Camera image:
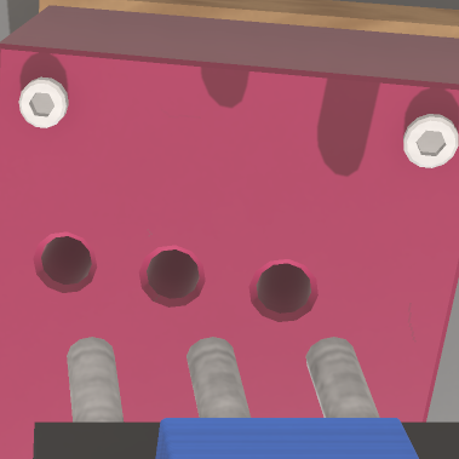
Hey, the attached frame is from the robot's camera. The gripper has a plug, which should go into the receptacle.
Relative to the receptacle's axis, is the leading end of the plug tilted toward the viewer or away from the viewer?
toward
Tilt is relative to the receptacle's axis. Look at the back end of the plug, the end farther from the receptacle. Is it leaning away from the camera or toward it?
Away
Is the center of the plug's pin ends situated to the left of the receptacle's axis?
no
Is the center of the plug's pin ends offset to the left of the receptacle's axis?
no
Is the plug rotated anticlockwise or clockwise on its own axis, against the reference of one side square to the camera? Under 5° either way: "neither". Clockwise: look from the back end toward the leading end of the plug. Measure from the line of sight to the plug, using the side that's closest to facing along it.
clockwise
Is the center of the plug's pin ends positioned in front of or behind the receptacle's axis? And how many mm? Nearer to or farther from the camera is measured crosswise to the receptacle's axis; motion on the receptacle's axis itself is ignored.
1.6 mm behind
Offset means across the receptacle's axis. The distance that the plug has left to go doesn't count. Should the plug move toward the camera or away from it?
toward
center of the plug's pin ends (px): (210, 355)
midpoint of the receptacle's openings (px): (171, 276)
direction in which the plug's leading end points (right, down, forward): [0.00, -0.64, 0.77]
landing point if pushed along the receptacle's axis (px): (223, 306)
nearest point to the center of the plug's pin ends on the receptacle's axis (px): (154, 323)
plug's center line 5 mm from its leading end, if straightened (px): (204, 376)
